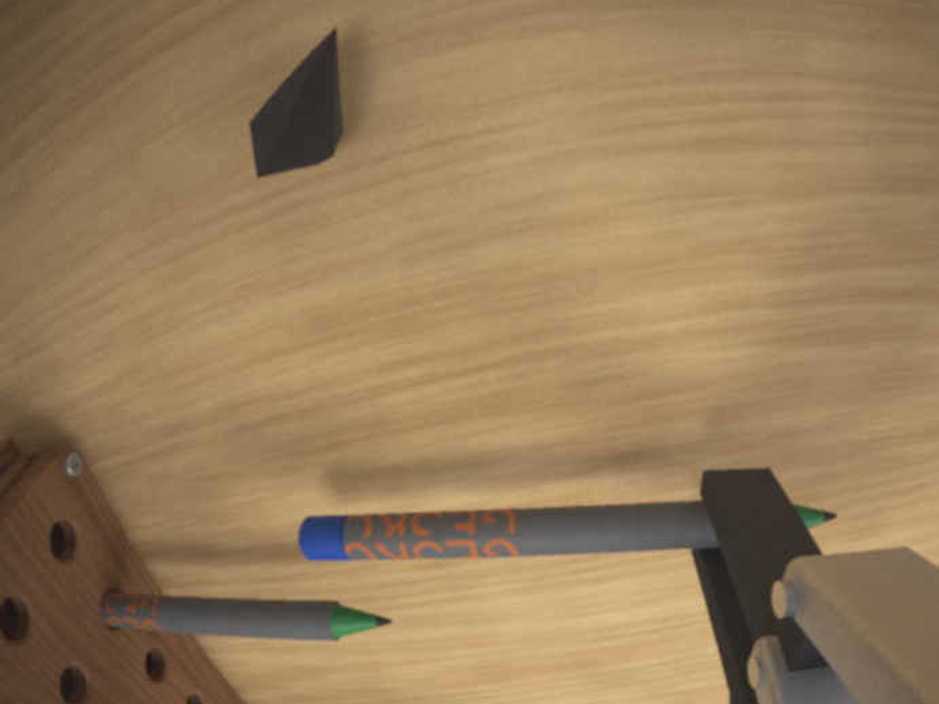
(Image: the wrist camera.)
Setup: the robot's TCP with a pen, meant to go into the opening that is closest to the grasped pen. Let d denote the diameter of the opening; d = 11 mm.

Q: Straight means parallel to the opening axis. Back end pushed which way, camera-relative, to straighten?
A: Away from the camera.
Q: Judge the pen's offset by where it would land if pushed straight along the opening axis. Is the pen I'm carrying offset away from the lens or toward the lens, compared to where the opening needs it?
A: It's offset away from the lens.
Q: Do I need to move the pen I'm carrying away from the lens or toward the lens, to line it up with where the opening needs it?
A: I need to move it toward the lens.
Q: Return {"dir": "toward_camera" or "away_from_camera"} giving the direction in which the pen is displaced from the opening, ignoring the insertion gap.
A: {"dir": "away_from_camera"}
